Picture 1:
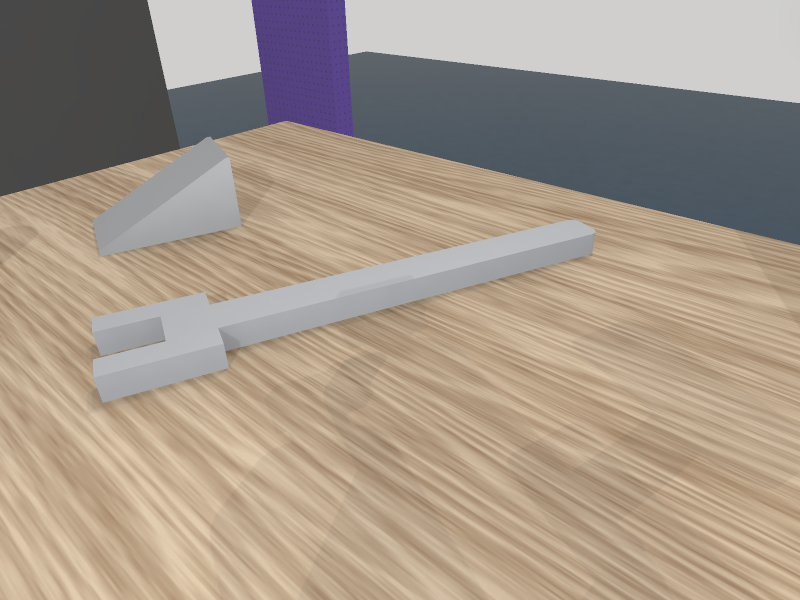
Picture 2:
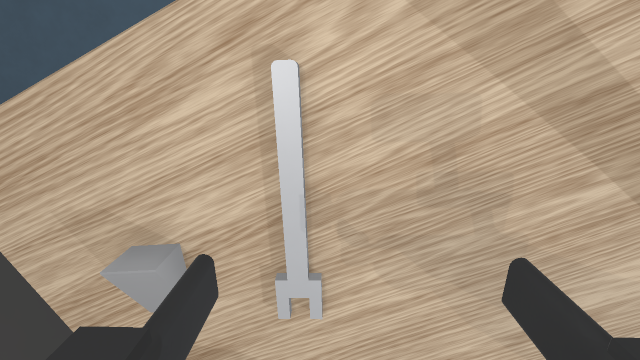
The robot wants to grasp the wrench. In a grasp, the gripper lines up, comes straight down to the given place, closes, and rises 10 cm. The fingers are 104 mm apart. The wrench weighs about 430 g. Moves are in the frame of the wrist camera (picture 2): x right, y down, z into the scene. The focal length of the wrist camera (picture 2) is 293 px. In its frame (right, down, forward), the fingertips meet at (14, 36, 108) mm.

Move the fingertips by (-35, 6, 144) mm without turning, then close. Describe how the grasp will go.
It's held firmly, and lifts cleanly.
